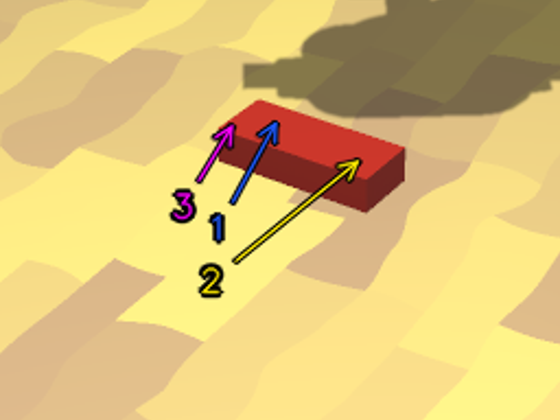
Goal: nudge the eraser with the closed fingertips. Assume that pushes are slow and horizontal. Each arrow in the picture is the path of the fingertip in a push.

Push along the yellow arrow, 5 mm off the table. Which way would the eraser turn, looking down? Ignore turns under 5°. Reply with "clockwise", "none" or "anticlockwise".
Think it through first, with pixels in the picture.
The push goes from (235, 260) to (357, 162).
In the picture, it goes mostly right.
The center of mass is at (310, 154). Projected to the push's height, it's at (310, 159).
The push's line passes below the center of mass.
Pushing right, below the center of mass, turns it counterclockwise.
Answer: anticlockwise
